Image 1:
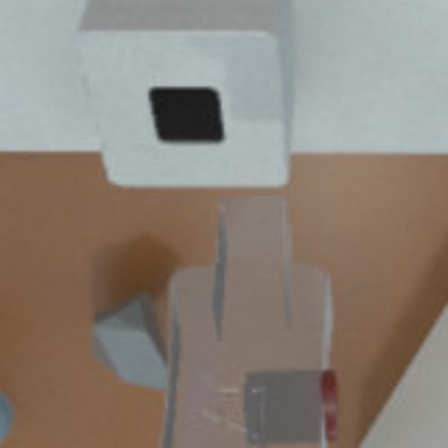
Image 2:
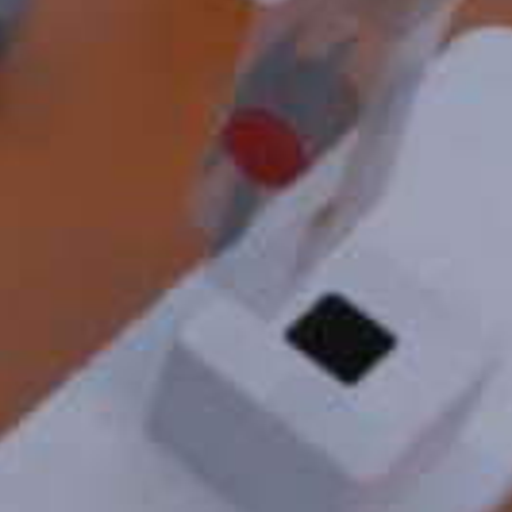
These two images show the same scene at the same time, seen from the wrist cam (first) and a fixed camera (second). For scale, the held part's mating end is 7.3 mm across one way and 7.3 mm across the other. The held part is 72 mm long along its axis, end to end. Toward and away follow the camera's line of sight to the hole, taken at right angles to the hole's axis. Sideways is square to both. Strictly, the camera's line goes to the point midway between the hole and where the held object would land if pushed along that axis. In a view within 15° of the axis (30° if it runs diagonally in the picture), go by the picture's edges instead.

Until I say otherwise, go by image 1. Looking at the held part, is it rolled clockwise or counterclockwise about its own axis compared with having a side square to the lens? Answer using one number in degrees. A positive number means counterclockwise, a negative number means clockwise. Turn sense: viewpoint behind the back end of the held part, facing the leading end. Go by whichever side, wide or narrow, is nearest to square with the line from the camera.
7.3
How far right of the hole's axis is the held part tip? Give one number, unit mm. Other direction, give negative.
9.3
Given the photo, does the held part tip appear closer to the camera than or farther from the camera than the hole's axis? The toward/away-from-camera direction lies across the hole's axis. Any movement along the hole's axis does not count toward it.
Farther
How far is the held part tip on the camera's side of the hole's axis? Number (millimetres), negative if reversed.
-4.2
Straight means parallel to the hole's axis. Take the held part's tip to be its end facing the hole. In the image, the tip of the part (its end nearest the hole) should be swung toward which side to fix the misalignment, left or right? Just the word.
right
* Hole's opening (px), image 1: (187, 116)
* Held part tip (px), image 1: (256, 219)
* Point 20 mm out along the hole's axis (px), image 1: (164, 239)
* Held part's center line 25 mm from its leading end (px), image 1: (248, 397)
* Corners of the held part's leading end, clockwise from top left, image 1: (219, 196), (286, 194), (290, 241), (227, 243)
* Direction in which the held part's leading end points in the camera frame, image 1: [-0.03, -0.77, 0.64]
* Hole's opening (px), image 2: (340, 338)
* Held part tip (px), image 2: (258, 278)
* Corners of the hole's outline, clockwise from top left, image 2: (281, 336), (332, 290), (399, 340), (349, 387)
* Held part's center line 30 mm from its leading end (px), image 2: (335, 62)
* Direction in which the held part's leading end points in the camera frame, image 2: [0.00, 0.58, 0.82]
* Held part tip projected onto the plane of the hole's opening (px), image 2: (231, 347)
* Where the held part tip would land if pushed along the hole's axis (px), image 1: (262, 157)
